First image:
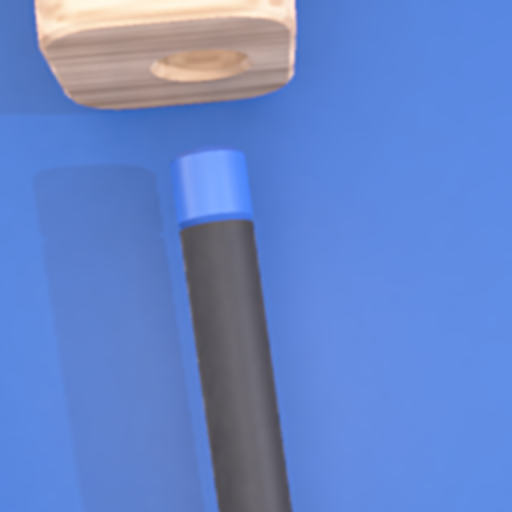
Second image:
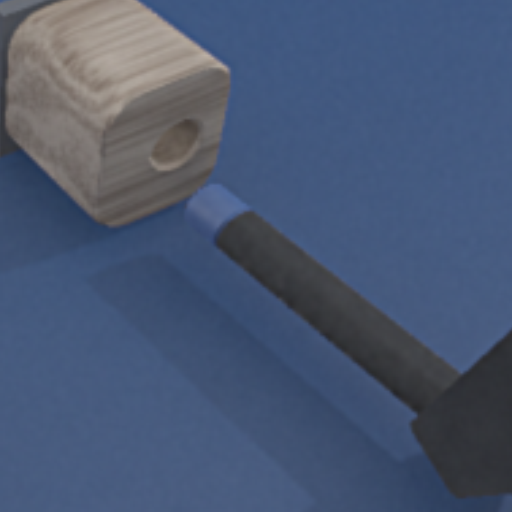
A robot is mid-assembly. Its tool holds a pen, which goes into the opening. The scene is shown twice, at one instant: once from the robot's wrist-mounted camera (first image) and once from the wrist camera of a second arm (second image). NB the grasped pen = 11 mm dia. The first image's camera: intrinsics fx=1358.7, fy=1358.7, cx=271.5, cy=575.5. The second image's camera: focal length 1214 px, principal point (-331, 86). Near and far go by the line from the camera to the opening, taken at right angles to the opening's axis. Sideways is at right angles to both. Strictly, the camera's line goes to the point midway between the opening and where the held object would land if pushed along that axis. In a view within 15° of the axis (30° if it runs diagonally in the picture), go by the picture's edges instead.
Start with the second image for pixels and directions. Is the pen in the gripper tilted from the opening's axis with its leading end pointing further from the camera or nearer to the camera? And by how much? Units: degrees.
Nearer, 2 degrees
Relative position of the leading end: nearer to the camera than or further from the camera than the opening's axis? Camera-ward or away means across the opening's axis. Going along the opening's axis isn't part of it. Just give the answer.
Further
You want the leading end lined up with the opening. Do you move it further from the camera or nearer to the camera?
Nearer
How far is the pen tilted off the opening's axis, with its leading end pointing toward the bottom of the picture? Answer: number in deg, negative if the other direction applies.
2
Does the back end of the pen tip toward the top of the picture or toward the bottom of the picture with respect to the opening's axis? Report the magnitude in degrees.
Up, 2 degrees
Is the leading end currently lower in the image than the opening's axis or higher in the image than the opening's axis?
Lower
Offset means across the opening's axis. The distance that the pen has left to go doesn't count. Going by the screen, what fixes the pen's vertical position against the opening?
Bring it higher
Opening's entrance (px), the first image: (202, 65)
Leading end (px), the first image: (206, 153)
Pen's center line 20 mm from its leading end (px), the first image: (225, 291)
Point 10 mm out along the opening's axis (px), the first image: (208, 139)
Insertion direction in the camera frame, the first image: [-0.08, -0.99, -0.09]
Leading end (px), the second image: (200, 201)
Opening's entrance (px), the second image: (178, 145)
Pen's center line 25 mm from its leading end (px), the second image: (289, 273)
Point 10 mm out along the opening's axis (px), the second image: (209, 171)
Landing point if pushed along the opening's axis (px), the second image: (170, 174)
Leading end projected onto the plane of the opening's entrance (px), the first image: (200, 83)
